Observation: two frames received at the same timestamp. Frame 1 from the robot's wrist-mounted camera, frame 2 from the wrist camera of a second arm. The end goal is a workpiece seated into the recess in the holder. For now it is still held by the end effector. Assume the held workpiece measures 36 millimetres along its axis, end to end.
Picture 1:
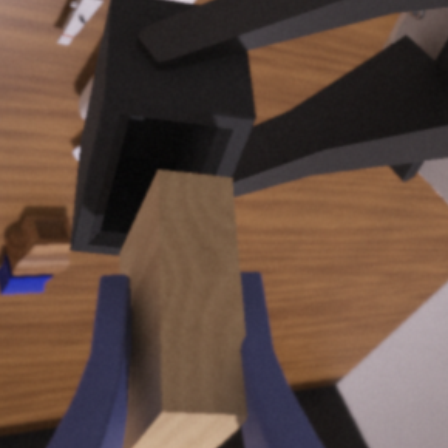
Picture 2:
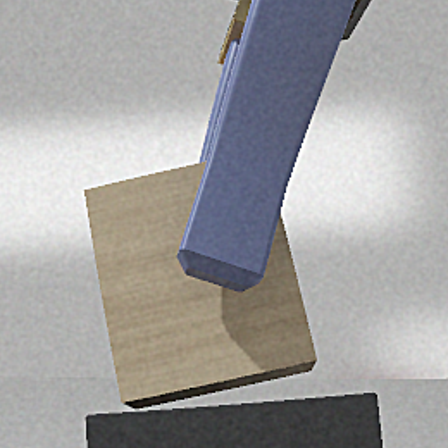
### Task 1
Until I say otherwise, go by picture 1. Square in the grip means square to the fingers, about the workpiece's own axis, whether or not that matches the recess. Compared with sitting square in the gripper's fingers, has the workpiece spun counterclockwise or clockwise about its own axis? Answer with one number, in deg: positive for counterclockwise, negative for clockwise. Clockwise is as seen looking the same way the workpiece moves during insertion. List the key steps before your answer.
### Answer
Across its leading end, its midline runs from (137, 214) to (206, 220)
Square in the fingers, that would run from (136, 218) to (207, 216)
So it's rolled about 15° clockwise
Final answer: -15
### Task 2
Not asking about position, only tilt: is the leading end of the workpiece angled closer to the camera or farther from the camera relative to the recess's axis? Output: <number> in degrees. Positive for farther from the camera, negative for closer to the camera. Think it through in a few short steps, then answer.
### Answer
Leading end at (172, 217)
30 mm back along its center line: (177, 399)
If it were straight, that would be at (174, 388)
The difference has a component of 12.9 px farther from the camera
At about 3.03 px/mm, that's 12.9 / 3.03 = 4.3 mm
Its tail end leans asin(4.3 / 30) = 8° that way, so its leading end points closer to the camera
Final answer: -8
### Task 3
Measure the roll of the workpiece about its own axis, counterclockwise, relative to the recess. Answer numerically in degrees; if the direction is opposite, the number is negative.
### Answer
-2
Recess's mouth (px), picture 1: (155, 191)
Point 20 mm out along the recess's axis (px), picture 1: (155, 293)
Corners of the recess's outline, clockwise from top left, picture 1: (129, 123), (219, 135), (176, 248), (99, 239)
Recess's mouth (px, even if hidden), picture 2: (232, 414)
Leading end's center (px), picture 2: (221, 386)
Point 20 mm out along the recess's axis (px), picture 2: (223, 297)
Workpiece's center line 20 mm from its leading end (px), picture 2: (196, 269)
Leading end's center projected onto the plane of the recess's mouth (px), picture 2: (223, 412)
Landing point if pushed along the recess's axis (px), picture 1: (171, 197)
